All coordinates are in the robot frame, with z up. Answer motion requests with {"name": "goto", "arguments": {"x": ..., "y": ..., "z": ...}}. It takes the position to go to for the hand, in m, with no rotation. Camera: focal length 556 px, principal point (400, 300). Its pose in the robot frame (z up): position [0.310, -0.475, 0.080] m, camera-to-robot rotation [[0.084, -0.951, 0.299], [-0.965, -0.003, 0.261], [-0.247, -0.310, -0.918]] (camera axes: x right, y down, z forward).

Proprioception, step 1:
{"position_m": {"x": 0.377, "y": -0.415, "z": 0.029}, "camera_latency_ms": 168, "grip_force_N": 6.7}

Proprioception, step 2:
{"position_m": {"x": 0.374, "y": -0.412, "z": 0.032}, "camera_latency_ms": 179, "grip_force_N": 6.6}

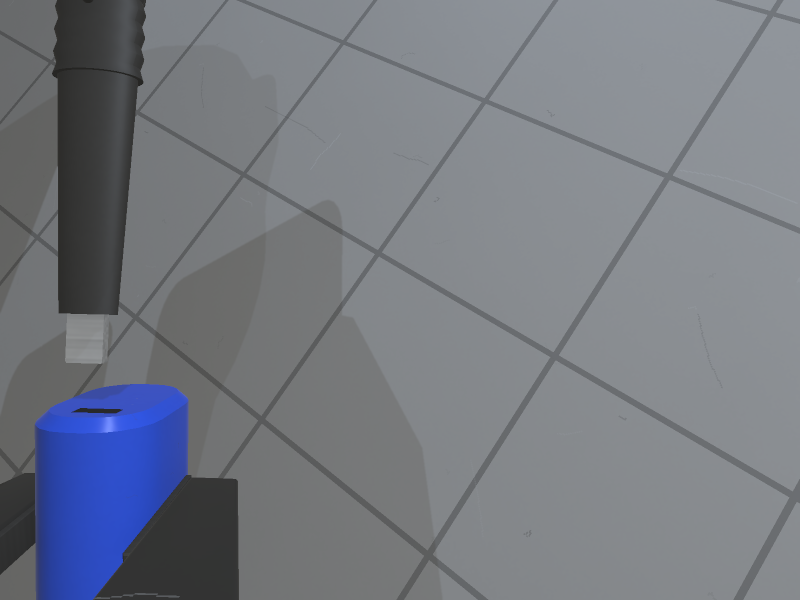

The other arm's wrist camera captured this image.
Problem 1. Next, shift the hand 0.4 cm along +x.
{"name": "goto", "arguments": {"x": 0.378, "y": -0.412, "z": 0.032}}
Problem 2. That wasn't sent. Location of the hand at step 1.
{"x": 0.377, "y": -0.415, "z": 0.029}
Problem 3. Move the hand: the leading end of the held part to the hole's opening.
{"name": "goto", "arguments": {"x": 0.367, "y": -0.417, "z": 0.033}}
